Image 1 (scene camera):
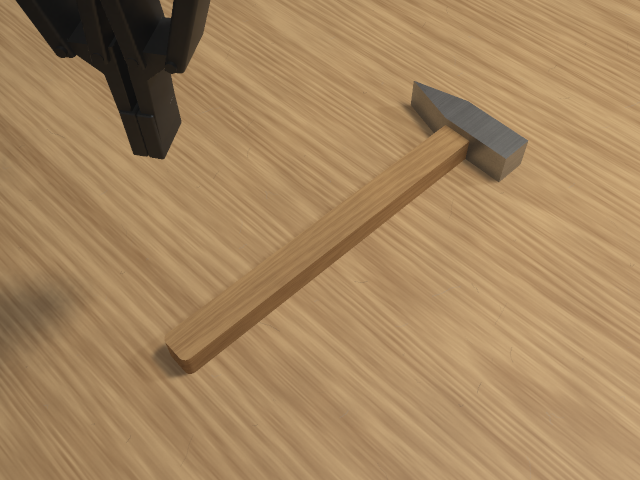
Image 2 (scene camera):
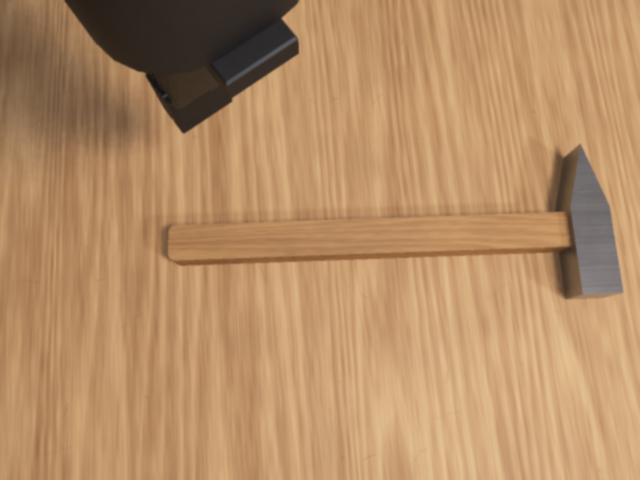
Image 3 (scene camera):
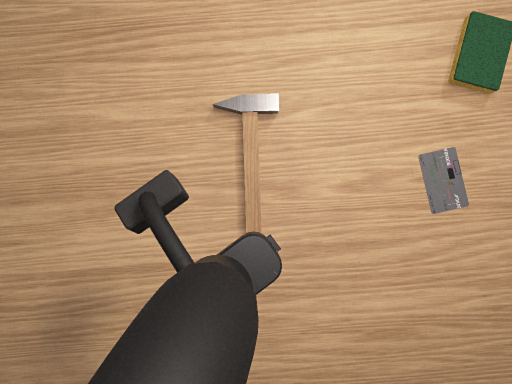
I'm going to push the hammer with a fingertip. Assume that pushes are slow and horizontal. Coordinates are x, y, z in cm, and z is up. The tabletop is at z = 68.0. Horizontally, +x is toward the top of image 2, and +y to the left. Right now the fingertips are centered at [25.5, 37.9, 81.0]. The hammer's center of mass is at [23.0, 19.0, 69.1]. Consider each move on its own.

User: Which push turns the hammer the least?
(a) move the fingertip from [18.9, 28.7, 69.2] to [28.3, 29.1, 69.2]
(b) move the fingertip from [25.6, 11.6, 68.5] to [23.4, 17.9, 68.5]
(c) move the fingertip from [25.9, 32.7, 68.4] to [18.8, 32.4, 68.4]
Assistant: (b)

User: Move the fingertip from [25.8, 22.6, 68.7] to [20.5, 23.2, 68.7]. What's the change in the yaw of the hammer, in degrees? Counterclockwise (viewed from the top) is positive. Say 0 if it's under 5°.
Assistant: 37

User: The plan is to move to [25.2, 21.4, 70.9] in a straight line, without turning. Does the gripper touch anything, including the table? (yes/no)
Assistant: no

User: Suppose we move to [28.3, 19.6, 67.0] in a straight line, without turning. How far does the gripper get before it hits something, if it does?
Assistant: About 21.6 cm

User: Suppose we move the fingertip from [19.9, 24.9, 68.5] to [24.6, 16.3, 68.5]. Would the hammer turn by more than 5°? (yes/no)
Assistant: yes

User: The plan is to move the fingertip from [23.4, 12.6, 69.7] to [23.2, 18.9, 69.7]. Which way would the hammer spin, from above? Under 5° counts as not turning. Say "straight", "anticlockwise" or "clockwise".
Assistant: straight

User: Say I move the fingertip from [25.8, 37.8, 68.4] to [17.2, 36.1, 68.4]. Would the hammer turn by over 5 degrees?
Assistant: Yes

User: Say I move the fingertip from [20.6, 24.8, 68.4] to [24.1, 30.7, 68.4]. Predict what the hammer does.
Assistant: It slides, and turns clockwise by about 15° (seen from above).

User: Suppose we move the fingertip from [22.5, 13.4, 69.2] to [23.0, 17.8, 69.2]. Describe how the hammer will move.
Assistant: It slides along with almost no turn.

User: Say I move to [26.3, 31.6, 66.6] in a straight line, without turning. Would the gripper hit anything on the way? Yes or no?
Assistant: Yes
